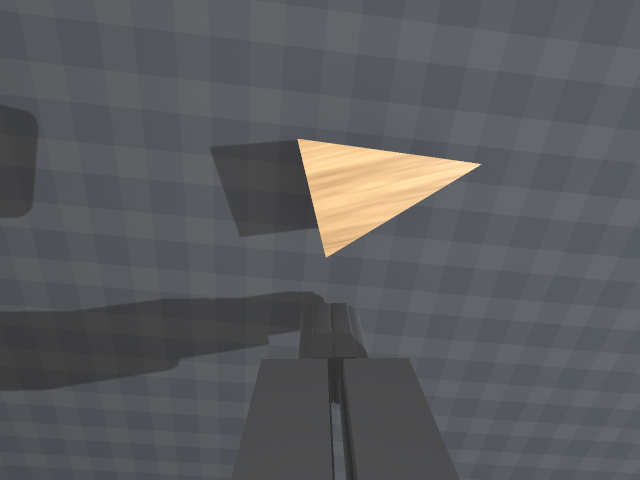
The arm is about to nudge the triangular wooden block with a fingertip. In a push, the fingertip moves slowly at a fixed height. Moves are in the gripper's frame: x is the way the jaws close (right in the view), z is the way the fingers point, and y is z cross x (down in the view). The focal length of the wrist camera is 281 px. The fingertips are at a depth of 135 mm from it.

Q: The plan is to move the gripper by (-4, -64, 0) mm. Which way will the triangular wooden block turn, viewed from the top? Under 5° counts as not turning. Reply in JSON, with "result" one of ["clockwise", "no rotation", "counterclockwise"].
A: {"result": "clockwise"}

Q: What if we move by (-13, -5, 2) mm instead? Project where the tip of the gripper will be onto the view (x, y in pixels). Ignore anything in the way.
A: (302, 312)

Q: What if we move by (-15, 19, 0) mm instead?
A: (300, 355)
